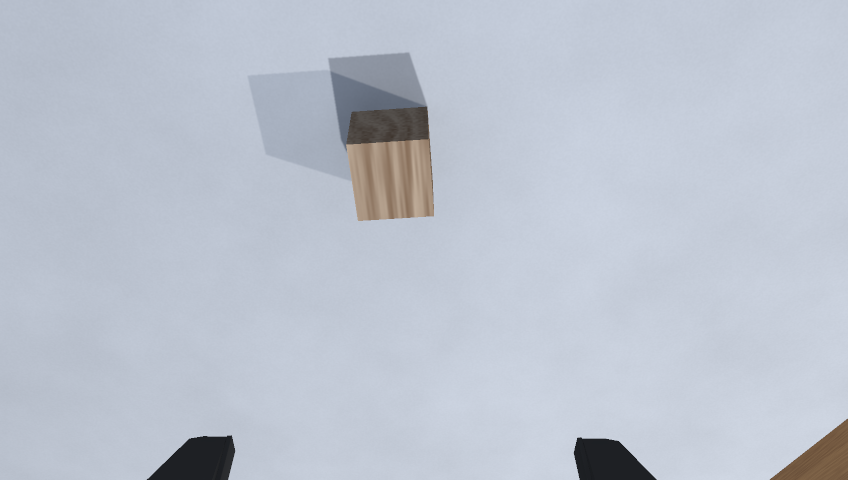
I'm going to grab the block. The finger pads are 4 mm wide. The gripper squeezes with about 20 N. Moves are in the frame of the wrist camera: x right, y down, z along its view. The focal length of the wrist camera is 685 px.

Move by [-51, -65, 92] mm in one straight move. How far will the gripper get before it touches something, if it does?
About 94 mm

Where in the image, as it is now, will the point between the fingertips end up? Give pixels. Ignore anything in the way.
[250, 148]

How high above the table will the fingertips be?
-8 mm

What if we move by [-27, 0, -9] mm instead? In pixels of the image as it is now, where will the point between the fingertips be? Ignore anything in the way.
[243, 458]

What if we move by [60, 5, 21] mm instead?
[692, 437]

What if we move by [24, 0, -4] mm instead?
[545, 450]

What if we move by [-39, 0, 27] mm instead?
[228, 409]

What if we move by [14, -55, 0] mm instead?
[481, 135]

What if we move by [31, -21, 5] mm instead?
[573, 324]
